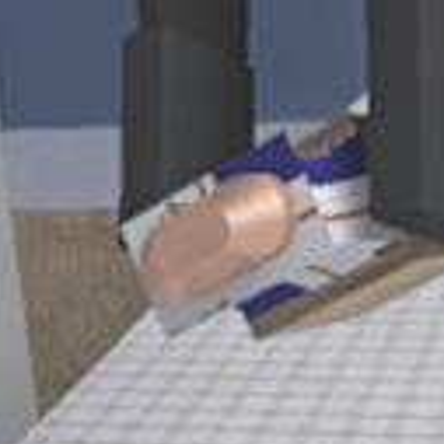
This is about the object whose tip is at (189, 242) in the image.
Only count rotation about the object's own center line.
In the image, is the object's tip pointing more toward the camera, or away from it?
toward

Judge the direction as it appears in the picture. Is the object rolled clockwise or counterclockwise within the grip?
counterclockwise

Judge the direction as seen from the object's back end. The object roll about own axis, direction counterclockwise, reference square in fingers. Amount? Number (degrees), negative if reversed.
-19
